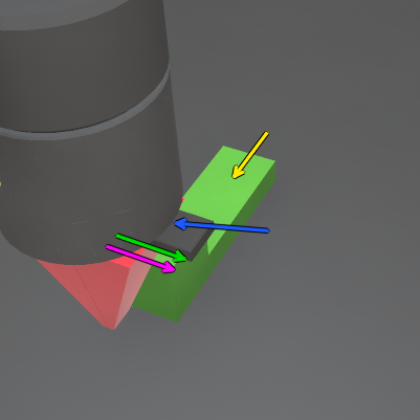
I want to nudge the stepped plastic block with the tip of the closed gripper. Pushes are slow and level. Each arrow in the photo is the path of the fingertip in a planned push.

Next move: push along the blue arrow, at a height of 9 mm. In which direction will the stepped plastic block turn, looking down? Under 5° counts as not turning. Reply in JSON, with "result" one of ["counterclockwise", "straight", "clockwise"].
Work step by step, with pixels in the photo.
The push goes from [267, 230] to [176, 223].
In the photo, it goes mostly left.
The center of mass is at [189, 234]. Projected to the push's height, it's at [190, 240].
The push's line passes above the center of mass.
Pushing left, above the center of mass, turns it counterclockwise.
Answer: {"result": "counterclockwise"}
